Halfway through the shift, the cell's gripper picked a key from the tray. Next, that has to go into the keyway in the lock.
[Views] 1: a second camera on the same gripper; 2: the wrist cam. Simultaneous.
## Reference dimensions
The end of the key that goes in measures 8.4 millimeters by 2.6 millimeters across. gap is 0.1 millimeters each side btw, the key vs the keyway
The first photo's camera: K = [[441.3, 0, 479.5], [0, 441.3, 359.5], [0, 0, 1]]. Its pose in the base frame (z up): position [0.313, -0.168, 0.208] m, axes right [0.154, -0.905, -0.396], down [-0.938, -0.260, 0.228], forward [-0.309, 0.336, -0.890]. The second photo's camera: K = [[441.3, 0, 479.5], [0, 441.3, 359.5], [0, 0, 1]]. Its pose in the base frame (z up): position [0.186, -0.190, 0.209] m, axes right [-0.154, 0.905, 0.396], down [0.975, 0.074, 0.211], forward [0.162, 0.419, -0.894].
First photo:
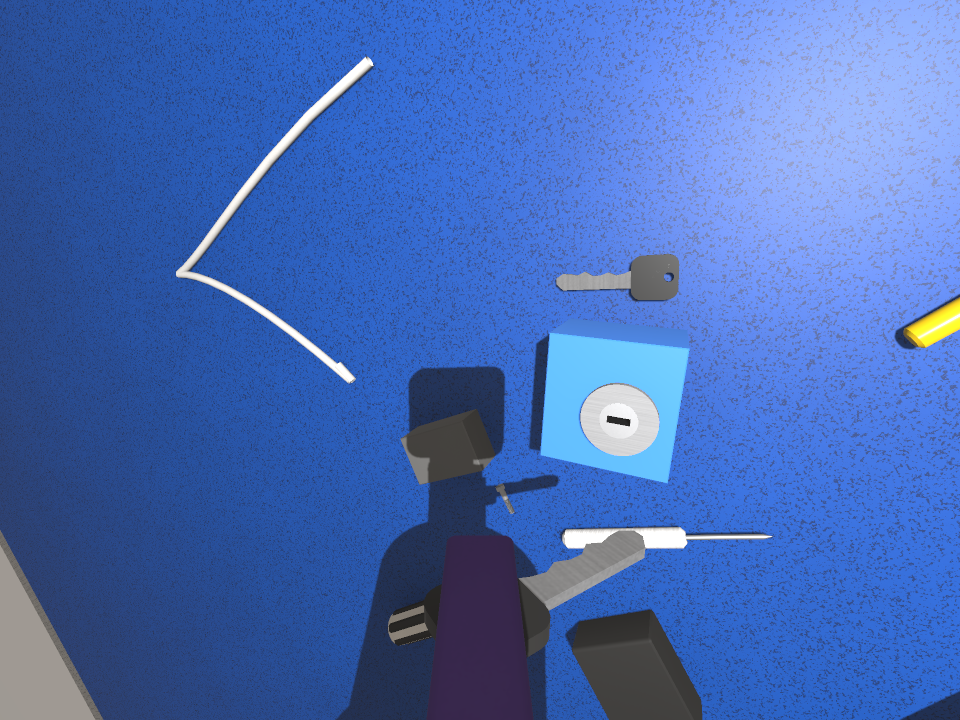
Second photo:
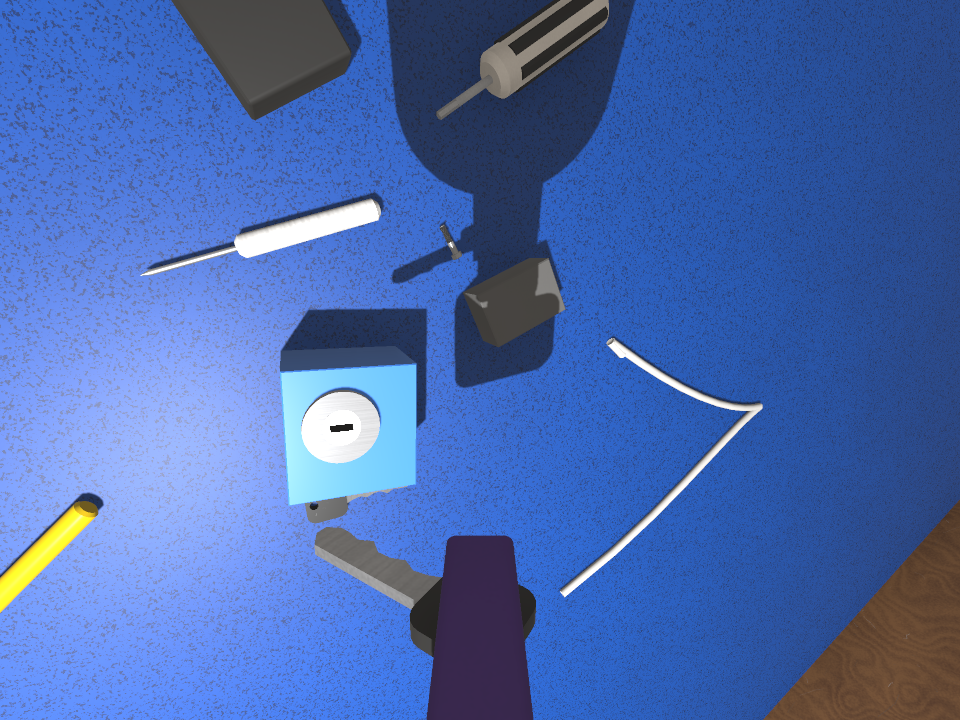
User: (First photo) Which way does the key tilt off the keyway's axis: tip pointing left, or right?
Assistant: Right
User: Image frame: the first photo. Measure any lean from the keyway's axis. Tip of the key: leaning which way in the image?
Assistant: Right
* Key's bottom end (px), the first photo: (637, 538)
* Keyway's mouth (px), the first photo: (618, 420)
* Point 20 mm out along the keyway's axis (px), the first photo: (611, 441)
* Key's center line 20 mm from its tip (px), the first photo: (575, 570)
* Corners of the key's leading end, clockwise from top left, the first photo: (633, 530), (642, 536), (641, 546), (632, 540)
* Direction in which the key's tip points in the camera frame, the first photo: [0.84, -0.12, 0.53]
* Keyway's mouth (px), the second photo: (342, 428)
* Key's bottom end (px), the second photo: (321, 534)
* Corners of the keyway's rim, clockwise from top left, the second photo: (330, 425), (353, 423), (353, 430), (330, 432)
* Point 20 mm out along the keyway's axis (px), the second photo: (348, 448)
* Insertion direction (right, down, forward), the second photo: [-0.40, -0.21, 0.89]
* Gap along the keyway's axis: 69.4 mm
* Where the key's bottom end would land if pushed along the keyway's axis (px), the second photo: (307, 429)
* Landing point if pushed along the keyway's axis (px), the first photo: (652, 429)
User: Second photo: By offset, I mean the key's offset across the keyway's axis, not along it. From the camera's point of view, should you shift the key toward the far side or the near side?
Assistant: The far side
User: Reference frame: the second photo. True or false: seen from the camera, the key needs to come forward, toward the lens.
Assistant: False
